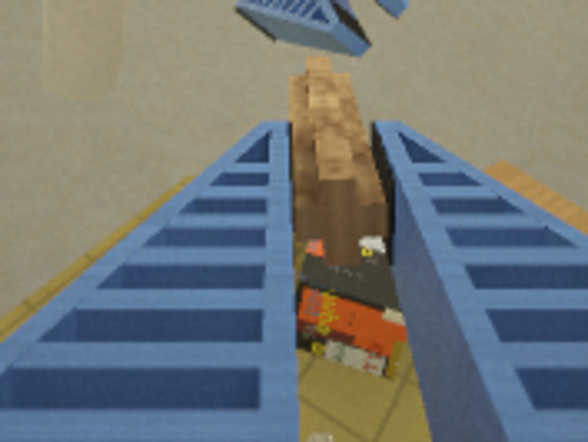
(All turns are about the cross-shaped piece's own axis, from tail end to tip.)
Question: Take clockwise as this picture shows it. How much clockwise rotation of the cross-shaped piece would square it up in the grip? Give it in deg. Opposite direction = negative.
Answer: 3.6
